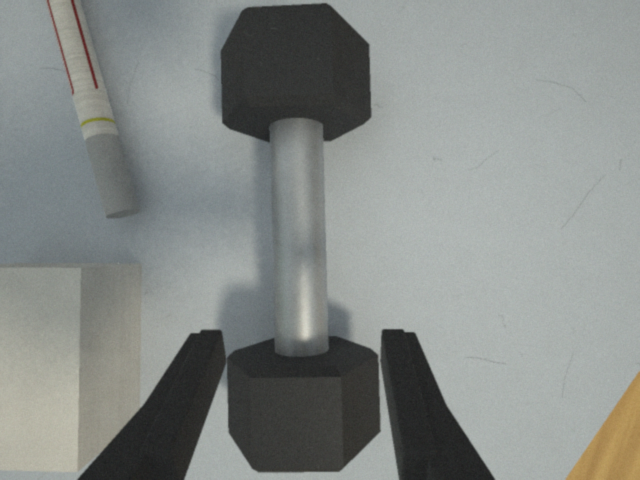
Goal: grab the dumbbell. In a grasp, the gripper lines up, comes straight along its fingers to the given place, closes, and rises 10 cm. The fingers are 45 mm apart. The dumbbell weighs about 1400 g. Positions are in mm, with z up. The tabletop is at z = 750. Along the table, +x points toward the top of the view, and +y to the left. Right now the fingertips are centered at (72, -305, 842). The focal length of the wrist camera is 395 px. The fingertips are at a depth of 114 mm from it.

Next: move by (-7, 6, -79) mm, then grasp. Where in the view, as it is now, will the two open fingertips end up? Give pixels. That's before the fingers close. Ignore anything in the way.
(257, 321) and (349, 321)

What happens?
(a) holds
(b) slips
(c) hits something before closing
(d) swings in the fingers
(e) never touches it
c

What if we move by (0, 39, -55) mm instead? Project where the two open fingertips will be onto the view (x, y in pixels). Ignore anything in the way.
(171, 314) and (275, 314)

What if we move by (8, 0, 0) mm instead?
(225, 318) and (380, 318)

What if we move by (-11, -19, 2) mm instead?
(288, 387) and (449, 387)

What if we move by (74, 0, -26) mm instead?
(246, 122) and (371, 119)

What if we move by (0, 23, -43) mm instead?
(198, 319) and (310, 318)

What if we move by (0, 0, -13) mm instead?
(236, 336) and (376, 335)

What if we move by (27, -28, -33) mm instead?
(323, 253) and (445, 252)
